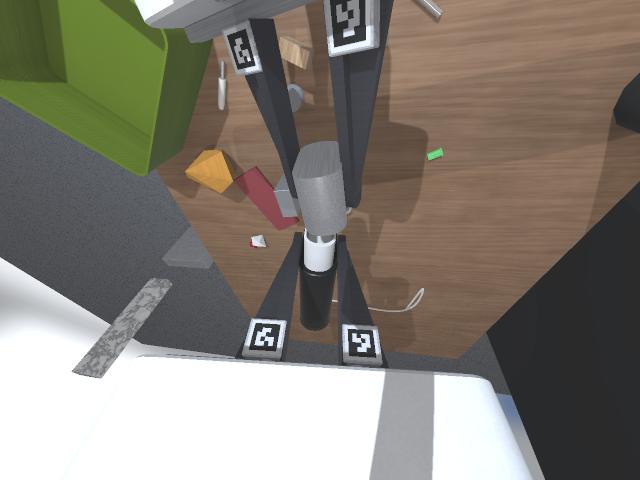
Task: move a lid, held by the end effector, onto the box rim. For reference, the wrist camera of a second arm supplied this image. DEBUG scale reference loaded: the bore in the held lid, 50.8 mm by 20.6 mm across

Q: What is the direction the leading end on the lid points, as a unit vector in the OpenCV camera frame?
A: [0.16, 0.76, 0.63]
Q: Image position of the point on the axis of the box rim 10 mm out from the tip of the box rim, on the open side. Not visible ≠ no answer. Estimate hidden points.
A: [321, 209]
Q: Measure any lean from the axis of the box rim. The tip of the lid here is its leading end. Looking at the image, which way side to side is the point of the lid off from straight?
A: Right
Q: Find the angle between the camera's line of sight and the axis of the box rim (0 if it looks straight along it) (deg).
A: 54°
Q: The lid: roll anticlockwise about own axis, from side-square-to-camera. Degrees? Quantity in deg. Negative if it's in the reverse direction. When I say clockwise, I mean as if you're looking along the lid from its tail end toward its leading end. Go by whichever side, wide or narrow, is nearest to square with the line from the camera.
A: -6
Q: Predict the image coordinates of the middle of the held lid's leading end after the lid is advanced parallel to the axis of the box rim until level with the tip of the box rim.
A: [325, 221]
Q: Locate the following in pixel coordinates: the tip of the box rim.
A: [321, 221]
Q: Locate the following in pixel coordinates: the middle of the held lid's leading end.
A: [326, 209]
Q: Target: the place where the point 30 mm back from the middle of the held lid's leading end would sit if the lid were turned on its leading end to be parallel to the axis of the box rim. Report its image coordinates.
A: [330, 163]
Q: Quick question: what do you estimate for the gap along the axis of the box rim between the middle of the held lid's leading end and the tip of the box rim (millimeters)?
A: 9.6 mm
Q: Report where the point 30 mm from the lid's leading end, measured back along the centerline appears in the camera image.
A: [319, 163]
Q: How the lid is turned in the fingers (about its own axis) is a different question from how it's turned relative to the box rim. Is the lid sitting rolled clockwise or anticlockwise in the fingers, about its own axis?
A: Anticlockwise
